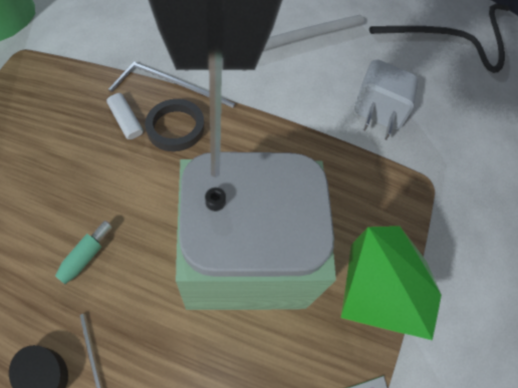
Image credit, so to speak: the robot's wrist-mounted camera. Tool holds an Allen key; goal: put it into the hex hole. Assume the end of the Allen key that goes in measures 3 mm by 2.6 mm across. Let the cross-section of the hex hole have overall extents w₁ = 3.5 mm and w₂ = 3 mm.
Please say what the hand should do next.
It's lined up and straight, so push it straight in.
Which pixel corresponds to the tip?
(215, 173)
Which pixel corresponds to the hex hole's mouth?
(215, 195)
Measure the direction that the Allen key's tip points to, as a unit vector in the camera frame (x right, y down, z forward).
[0.00, 0.34, 0.94]
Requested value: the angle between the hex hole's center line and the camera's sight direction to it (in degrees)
27°
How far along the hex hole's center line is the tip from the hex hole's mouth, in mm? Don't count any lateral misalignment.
15 mm
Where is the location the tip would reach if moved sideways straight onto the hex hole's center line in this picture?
(215, 173)
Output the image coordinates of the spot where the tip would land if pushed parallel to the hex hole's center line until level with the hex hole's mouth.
(215, 196)
